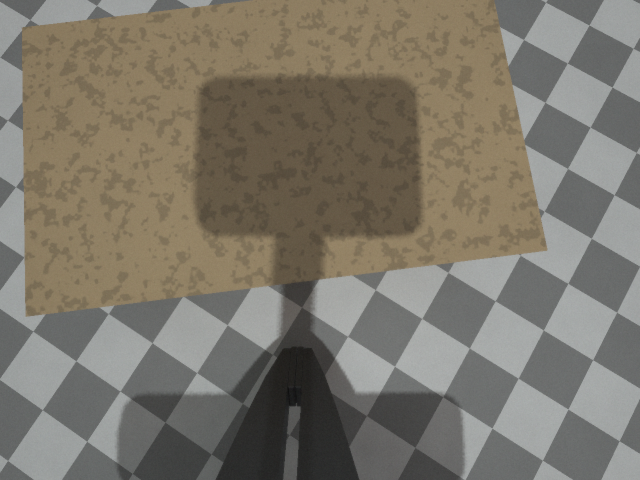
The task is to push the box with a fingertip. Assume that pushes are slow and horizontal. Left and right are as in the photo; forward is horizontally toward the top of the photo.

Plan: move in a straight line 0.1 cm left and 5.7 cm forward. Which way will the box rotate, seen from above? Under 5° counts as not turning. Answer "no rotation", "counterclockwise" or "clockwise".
no rotation
